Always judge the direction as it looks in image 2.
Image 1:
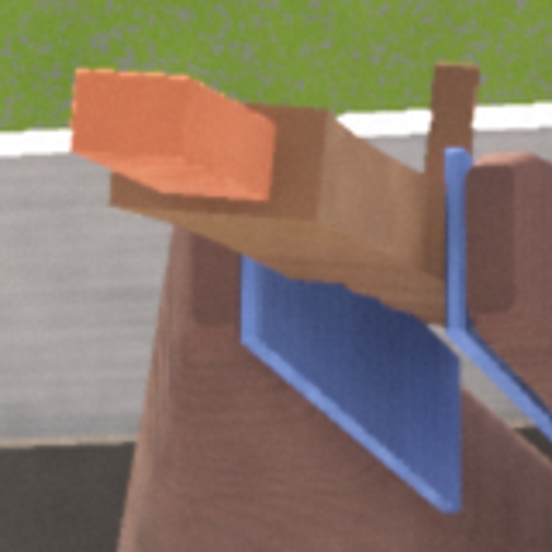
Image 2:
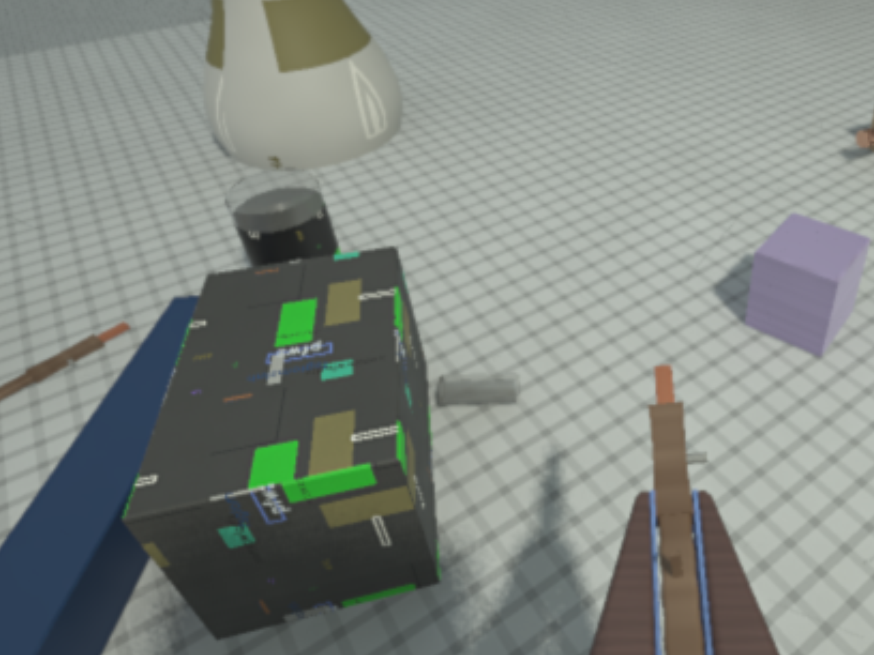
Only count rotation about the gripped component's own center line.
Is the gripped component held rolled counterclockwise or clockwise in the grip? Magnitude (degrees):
7° counterclockwise
